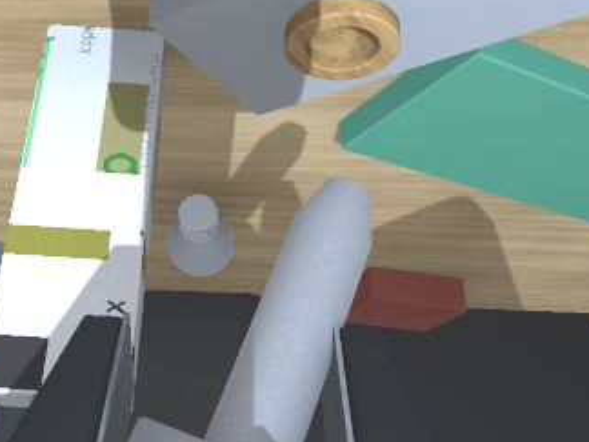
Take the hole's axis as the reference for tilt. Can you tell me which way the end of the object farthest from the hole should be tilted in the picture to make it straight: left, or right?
Right

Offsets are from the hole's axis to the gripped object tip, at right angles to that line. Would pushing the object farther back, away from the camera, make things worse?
Yes

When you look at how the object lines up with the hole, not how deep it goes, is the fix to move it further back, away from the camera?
No
